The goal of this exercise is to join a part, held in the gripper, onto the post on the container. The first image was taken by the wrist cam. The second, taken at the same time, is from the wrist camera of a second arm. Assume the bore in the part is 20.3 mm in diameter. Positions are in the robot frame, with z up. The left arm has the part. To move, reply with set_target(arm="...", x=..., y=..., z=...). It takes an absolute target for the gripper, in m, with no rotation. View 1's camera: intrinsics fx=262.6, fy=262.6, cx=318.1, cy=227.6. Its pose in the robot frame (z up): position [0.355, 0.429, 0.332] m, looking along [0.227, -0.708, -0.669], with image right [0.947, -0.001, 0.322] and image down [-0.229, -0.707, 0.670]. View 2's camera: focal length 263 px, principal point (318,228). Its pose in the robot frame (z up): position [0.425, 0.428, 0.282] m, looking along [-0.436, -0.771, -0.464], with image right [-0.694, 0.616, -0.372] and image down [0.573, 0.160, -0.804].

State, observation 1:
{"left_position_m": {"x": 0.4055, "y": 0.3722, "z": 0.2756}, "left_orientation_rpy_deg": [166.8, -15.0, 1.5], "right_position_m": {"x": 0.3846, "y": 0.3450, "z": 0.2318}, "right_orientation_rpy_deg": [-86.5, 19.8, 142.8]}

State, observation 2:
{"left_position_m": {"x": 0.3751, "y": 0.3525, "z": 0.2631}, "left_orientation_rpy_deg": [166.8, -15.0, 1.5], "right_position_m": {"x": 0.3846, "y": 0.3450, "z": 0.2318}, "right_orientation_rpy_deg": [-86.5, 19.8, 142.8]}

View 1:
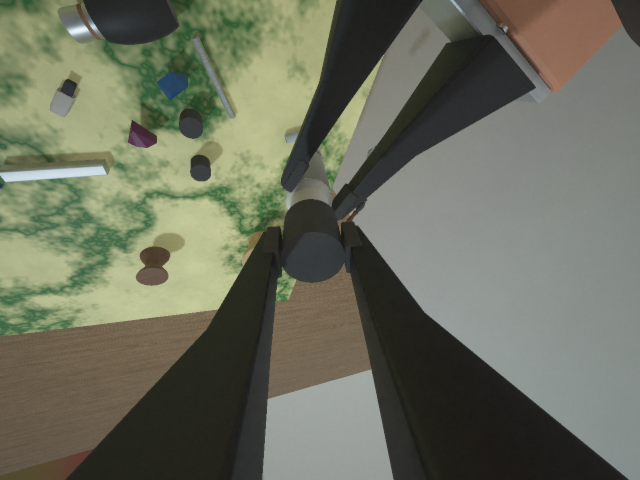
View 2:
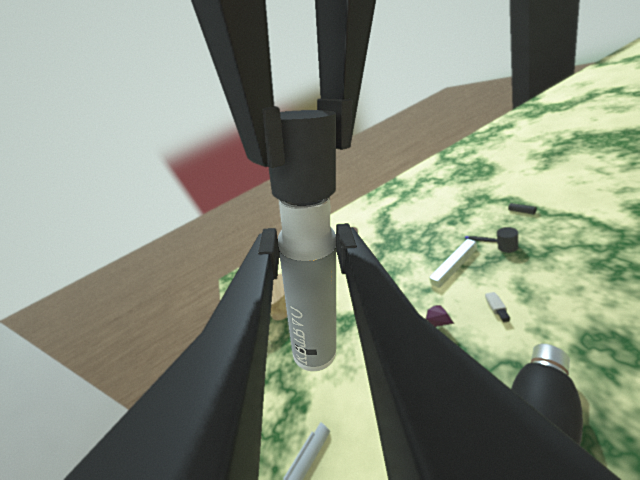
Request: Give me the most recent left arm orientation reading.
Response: [166.8, -15.0, 1.5]
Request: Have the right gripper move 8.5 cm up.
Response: set_target(arm="right", x=0.3846, y=0.3450, z=0.3168)
